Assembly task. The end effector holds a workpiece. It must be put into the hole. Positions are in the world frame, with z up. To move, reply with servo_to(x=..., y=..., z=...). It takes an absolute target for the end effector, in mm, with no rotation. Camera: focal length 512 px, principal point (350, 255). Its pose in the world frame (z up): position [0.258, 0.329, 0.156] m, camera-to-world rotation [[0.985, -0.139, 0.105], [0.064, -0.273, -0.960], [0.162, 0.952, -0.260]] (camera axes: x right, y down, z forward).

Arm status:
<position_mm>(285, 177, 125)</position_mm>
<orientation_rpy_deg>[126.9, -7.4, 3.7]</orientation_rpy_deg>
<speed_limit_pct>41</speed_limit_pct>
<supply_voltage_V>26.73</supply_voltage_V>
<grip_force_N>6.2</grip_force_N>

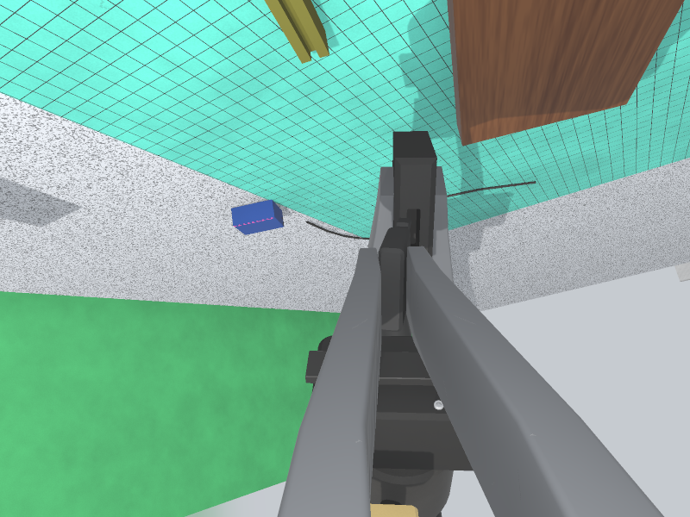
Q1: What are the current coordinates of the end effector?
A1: (285, 177, 125)
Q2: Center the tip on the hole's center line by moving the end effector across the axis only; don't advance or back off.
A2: servo_to(x=288, y=177, z=126)
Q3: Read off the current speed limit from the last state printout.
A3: 41%
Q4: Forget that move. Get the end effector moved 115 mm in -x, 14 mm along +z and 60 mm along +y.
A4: servo_to(x=170, y=237, z=139)
